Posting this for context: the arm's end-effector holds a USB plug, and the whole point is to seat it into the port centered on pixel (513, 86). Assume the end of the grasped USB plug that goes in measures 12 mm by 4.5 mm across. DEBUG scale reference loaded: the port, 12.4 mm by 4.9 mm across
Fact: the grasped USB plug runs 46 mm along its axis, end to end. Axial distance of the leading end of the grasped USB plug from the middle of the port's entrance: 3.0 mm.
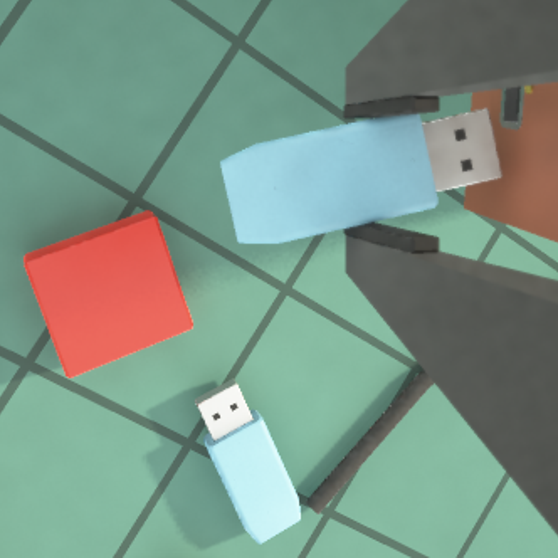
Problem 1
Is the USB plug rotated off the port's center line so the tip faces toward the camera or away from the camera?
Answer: Toward
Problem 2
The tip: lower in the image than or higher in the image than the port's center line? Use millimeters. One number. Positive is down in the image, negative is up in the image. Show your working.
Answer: Tip at x=492, y=142, port at x=513, y=86
Gap along the axis ≈ 3.0 mm
Pushed straight in, it lands at x=508, y=143
Its miss has a component of 56.8 px down in the image
Scale that way ≈ 5.8 px/mm
Offset = 56.8 / 5.8 = 9.8 mm
Answer: +9.8
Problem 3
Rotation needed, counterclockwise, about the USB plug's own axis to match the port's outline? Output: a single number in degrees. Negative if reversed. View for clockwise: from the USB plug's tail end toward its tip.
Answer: -6
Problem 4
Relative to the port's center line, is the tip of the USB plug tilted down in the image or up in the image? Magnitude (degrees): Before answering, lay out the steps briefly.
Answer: Tip at x=492, y=142
30 mm back along its center line: x=322, y=180
If it were straight, that would be at x=328, y=138
The difference has a component of 45.4 px down in the image
At about 6.06 px/mm, that's 45.4 / 6.06 = 7.5 mm
Its tail end leans asin(7.5 / 30) = 14° that way, so its tip points up in the image
Answer: Up, 14 degrees
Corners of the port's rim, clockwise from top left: x=508, y=50, x=523, y=50, x=518, y=123, x=503, y=121
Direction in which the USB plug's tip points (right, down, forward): [0.97, -0.22, 0.07]
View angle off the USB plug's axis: 77 degrees
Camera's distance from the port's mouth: 15.6 cm
